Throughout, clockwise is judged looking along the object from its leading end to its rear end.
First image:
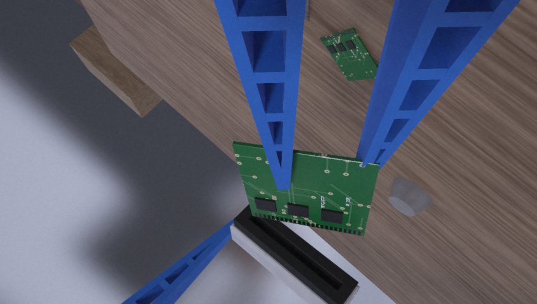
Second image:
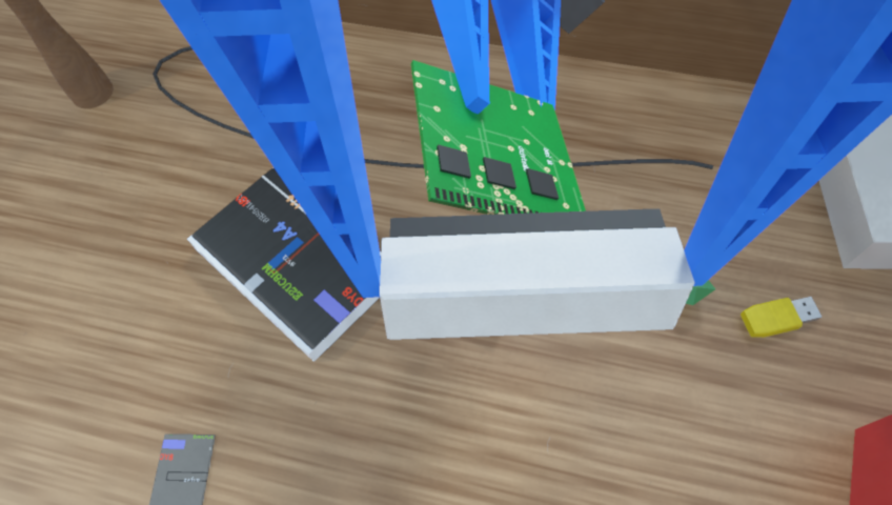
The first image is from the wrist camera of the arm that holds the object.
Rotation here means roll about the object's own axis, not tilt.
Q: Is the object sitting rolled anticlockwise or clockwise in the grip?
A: anticlockwise
